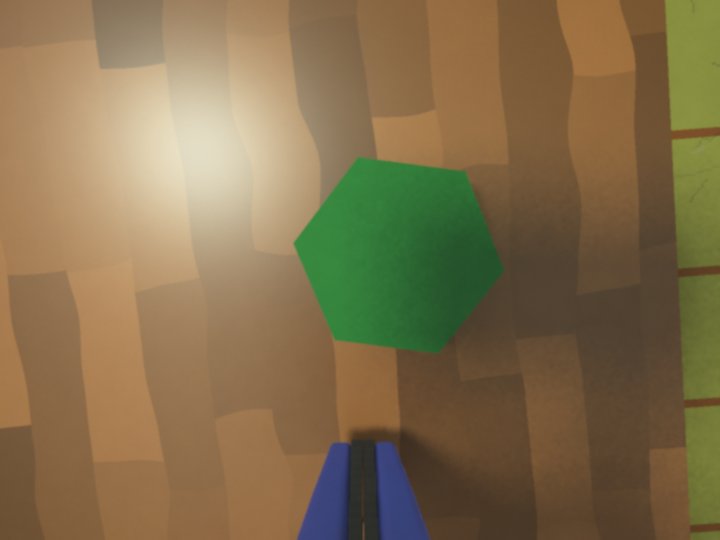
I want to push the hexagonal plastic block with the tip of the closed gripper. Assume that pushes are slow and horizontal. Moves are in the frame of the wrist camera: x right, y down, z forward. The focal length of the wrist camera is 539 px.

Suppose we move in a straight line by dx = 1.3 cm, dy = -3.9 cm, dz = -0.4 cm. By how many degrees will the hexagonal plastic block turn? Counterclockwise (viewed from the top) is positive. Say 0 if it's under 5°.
19
